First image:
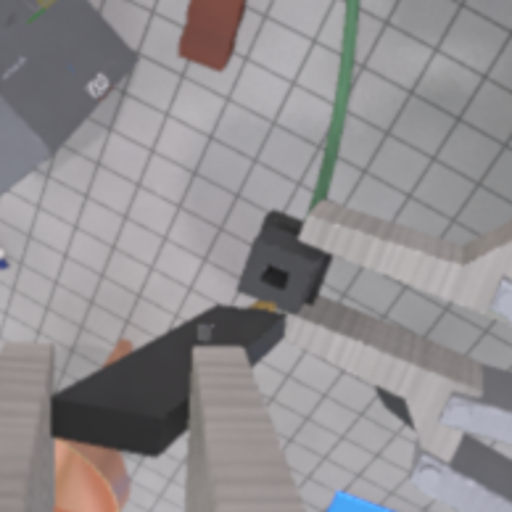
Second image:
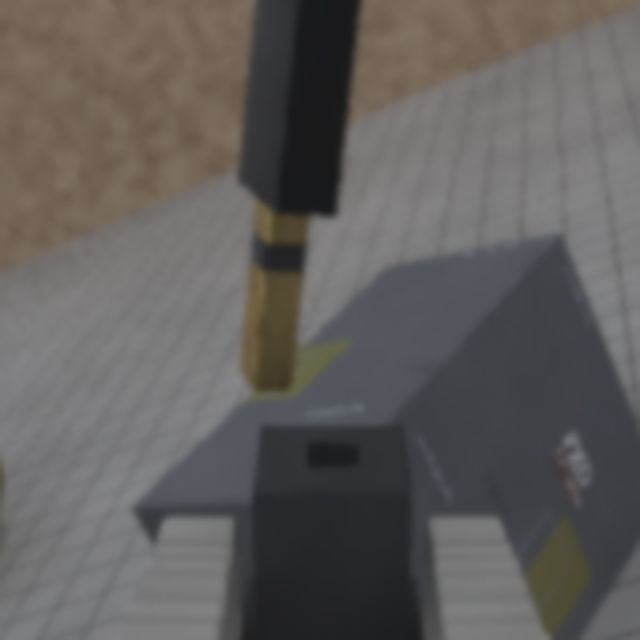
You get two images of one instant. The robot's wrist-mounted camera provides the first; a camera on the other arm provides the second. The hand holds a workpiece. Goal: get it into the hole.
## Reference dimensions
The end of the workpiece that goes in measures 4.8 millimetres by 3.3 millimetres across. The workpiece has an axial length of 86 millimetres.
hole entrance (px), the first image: [275, 277]
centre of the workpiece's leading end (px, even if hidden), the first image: [265, 309]
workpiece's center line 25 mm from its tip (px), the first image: [235, 331]
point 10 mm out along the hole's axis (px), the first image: [264, 289]
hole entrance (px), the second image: [332, 453]
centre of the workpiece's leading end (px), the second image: [265, 383]
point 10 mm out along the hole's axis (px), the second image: [332, 327]
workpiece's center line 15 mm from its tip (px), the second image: [286, 182]
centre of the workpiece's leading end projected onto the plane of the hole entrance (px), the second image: [266, 458]
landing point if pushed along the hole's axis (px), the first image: [271, 301]
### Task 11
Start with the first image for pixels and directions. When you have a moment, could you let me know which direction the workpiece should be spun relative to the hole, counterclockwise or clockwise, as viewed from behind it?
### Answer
Clockwise
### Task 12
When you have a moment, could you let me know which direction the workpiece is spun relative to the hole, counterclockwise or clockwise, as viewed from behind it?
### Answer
Counterclockwise
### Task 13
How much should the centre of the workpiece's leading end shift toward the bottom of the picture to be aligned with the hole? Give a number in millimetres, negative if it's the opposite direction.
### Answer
-5
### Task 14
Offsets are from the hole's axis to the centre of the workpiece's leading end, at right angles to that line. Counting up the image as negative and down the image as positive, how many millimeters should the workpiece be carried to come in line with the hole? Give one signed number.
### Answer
-5 mm
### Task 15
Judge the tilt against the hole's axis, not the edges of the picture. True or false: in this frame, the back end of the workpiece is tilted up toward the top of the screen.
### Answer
True
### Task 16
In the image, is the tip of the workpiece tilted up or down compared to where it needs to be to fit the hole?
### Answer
down
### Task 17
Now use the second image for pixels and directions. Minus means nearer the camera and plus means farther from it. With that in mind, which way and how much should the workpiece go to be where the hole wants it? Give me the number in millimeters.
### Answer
+1 mm
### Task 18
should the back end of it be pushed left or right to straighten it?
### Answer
left
